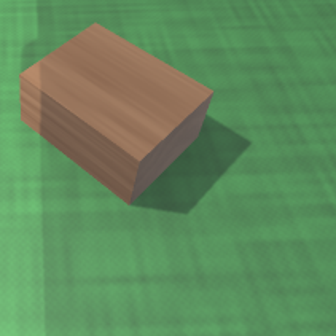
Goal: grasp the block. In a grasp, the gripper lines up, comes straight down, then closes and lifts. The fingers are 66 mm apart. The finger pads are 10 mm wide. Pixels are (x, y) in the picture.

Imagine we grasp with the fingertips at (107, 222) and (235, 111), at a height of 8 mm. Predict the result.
It's held firmly, and lifts cleanly.
